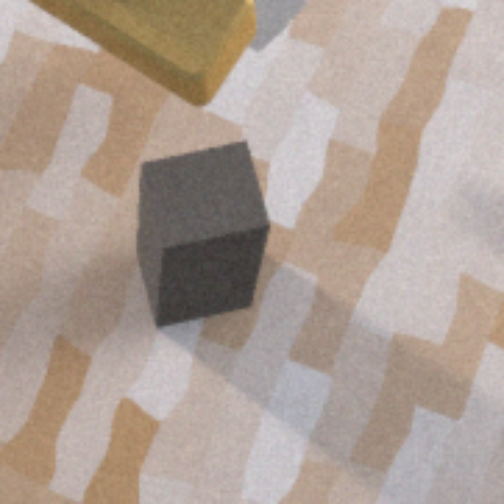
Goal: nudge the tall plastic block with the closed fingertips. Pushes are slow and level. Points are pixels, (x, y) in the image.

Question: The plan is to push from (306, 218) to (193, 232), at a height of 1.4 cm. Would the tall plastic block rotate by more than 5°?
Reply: Yes
